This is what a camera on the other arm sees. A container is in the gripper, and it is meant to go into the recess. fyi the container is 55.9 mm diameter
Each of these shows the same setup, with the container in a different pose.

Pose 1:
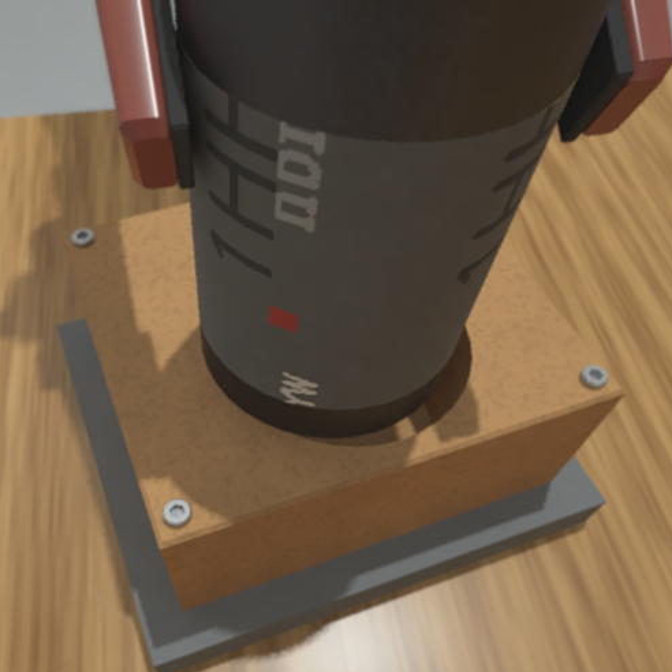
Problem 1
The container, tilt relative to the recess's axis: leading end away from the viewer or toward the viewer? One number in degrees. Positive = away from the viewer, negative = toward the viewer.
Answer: 0
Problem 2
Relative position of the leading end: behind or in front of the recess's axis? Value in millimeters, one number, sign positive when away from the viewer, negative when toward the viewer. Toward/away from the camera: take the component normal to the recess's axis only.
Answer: -2
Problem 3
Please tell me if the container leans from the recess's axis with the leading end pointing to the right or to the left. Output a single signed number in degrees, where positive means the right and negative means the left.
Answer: -2
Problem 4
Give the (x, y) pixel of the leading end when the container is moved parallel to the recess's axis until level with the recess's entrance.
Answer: (321, 344)
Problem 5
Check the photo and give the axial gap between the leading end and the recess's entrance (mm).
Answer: 1

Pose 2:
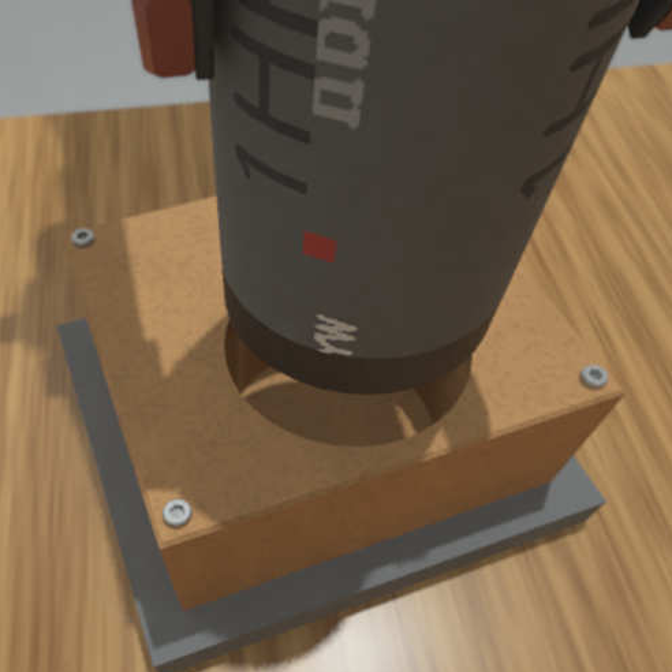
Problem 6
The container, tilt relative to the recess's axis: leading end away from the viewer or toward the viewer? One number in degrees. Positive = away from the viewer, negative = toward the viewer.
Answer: 0
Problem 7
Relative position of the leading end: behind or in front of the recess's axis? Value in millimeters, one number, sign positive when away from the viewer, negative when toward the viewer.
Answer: 0
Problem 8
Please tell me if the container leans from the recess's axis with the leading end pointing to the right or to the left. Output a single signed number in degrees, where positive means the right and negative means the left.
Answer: 0
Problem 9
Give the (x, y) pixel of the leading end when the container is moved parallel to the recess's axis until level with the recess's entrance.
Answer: (347, 342)
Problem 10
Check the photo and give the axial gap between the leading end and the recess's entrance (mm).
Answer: 15

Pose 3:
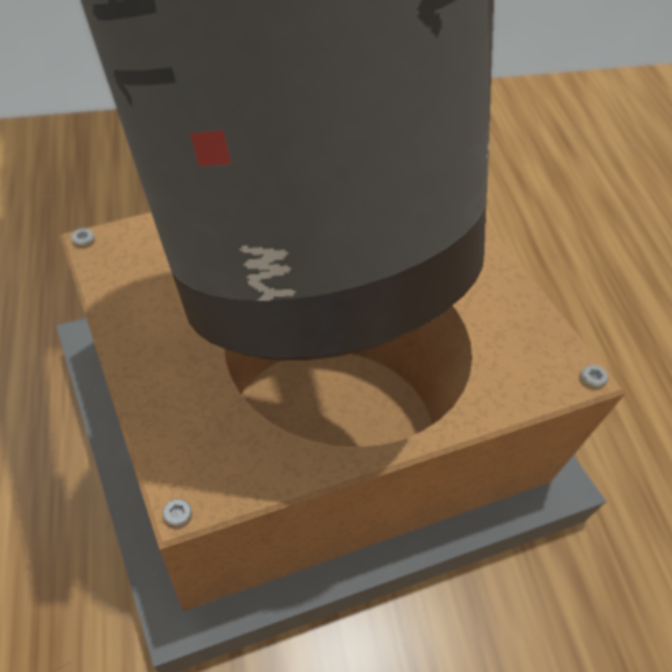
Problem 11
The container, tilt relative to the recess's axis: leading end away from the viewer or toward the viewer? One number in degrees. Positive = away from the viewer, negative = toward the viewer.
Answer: -14
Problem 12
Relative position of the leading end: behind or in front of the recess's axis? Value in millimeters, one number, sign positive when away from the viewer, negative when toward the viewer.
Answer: -9
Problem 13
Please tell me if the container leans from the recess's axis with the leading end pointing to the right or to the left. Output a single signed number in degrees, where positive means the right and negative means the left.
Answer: 15
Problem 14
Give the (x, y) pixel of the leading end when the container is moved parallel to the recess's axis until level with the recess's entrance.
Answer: (317, 368)
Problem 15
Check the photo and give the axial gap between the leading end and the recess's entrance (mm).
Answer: 26

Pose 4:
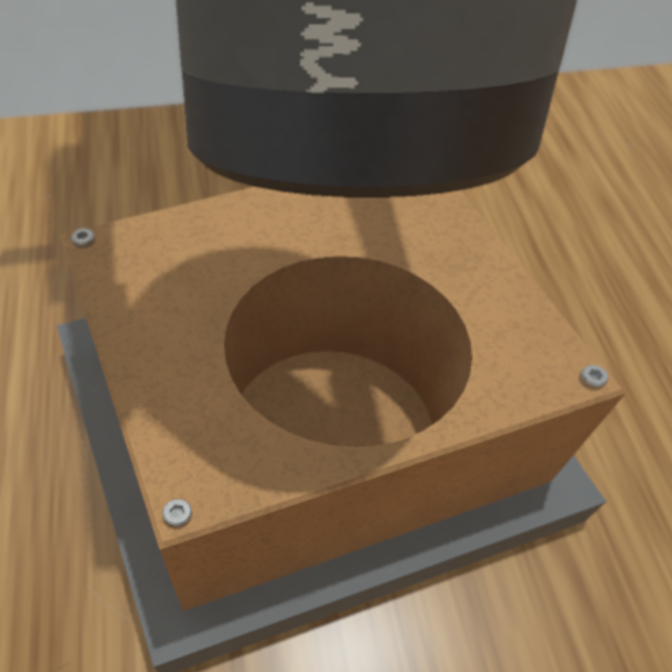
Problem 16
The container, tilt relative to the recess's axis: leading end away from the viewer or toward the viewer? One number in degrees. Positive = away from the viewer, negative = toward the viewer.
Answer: -20
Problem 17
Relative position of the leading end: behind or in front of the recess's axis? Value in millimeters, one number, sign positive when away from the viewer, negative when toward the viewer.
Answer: -1
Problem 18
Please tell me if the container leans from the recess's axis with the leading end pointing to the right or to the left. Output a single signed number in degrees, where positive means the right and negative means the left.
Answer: 4
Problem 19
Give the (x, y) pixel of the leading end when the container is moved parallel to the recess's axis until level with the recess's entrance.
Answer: (329, 345)
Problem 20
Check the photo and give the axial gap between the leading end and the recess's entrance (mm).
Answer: 47

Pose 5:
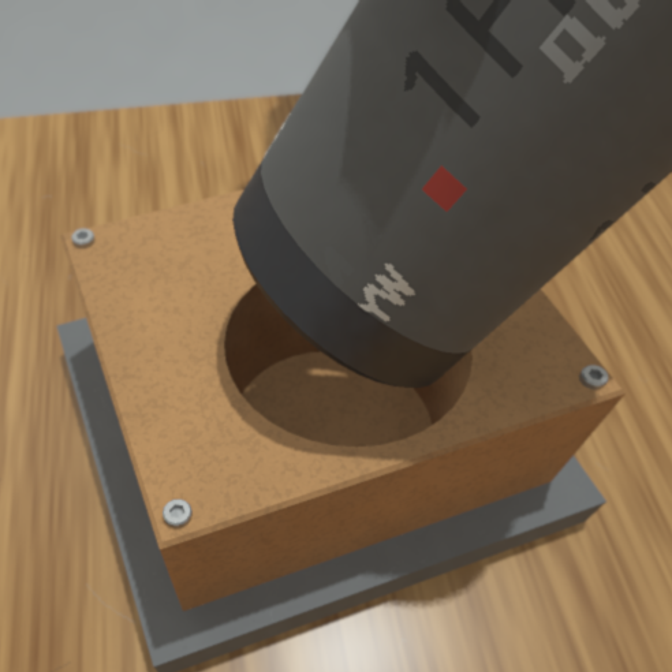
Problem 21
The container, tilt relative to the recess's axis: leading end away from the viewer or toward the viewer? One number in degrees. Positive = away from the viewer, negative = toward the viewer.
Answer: -17
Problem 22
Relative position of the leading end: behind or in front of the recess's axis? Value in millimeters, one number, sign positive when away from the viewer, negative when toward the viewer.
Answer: 1
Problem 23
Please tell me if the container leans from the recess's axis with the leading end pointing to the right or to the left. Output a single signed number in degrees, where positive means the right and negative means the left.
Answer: -30
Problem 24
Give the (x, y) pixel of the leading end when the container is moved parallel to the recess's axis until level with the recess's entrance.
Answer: (333, 338)
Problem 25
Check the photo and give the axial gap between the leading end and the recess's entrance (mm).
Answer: 15

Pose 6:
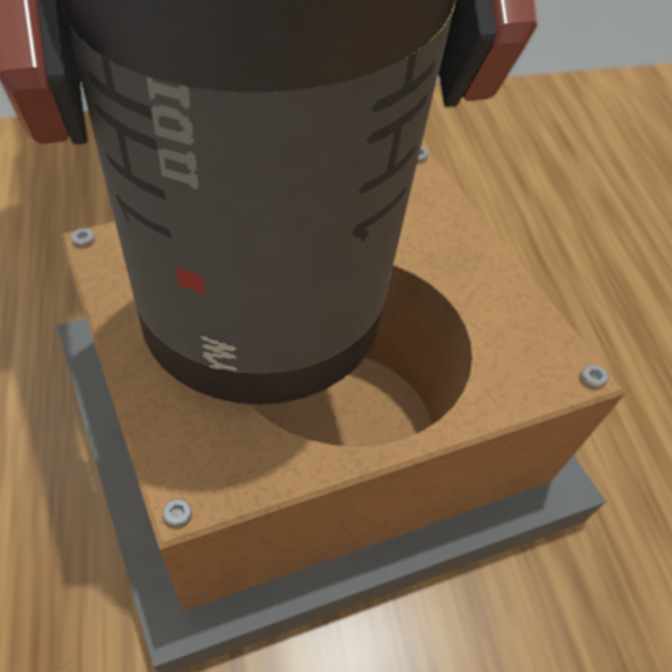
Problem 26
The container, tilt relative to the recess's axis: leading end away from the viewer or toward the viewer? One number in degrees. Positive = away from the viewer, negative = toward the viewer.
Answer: 0
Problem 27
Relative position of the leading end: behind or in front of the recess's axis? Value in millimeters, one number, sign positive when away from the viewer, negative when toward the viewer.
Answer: 5
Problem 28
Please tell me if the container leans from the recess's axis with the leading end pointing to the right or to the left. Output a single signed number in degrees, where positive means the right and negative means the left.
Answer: 0
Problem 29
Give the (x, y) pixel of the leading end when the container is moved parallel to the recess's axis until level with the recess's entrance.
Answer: (259, 319)
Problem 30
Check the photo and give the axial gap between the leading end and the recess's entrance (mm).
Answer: 2

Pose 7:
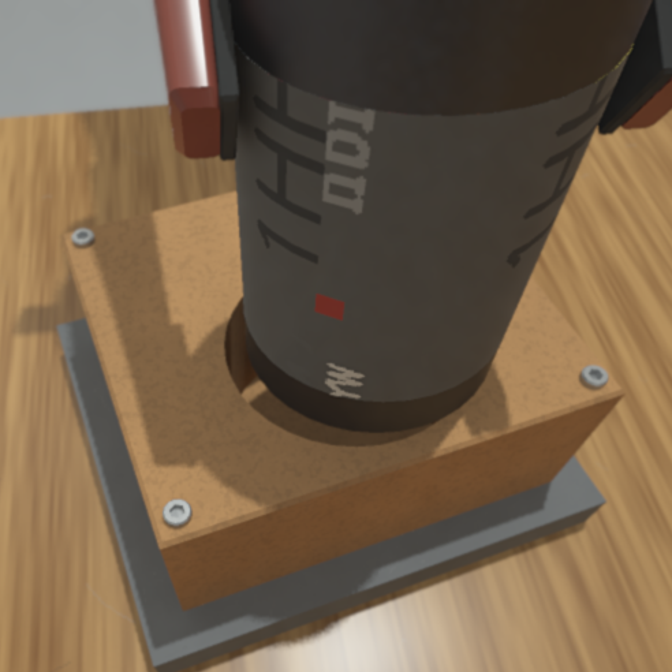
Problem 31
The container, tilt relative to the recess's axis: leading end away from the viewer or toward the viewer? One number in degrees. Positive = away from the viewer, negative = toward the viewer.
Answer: -2
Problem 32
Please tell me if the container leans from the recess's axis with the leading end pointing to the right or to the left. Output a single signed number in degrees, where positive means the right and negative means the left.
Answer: 2
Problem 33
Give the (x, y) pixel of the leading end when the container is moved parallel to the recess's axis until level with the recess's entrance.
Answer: (365, 342)
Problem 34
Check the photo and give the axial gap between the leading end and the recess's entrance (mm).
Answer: 1

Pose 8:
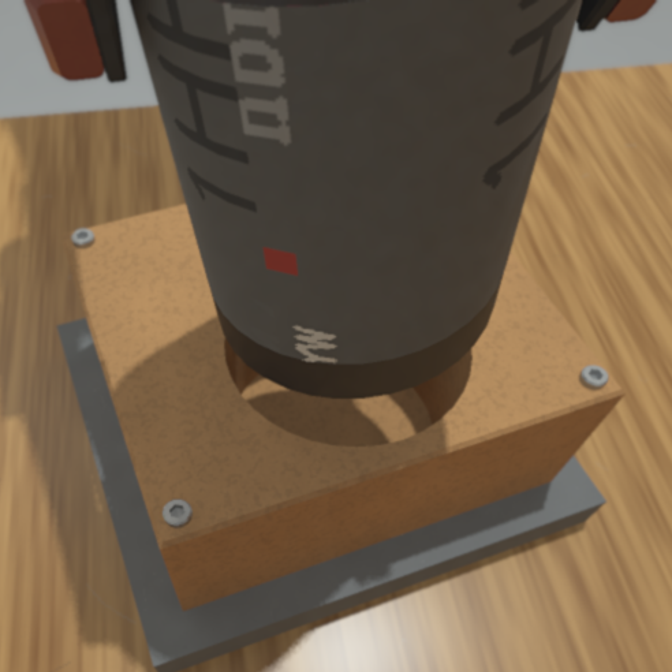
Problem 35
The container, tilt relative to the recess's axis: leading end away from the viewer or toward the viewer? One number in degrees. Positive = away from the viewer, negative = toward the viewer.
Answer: 3
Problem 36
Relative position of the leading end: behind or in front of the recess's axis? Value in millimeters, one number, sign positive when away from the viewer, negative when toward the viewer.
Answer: -3
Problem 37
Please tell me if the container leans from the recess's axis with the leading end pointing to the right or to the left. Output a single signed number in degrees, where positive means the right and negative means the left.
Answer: 7
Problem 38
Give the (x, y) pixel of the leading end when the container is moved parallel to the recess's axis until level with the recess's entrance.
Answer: (341, 350)
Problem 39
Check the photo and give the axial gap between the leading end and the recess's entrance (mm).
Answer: 18
